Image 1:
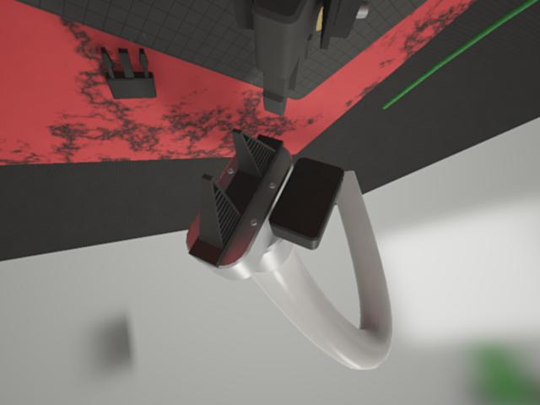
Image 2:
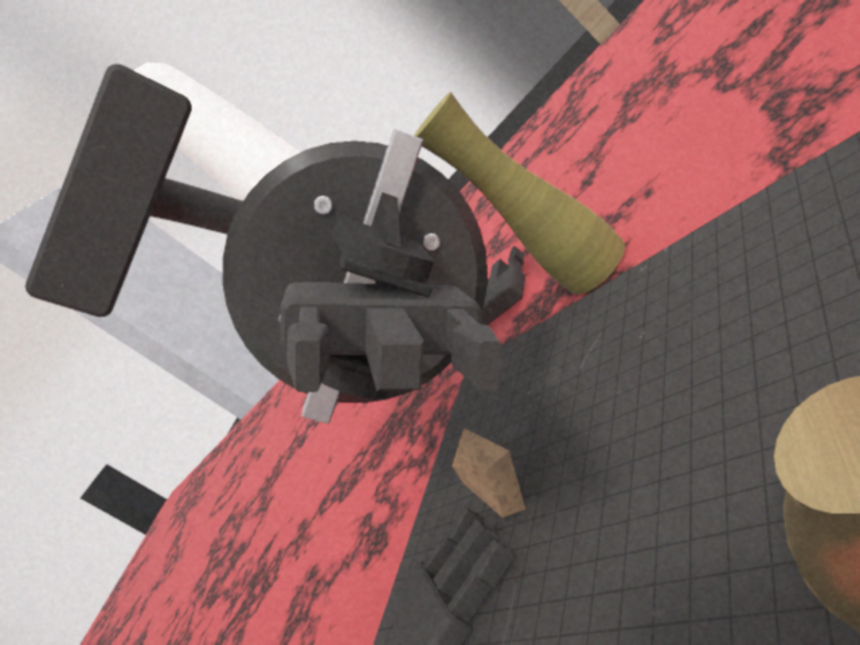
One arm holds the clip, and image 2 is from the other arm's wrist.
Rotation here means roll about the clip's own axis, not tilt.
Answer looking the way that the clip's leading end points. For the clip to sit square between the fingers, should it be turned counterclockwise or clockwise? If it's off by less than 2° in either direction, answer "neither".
Counterclockwise
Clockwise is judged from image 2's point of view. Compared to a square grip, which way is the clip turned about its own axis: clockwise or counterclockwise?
Counterclockwise
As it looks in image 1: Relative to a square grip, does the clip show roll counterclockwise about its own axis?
No
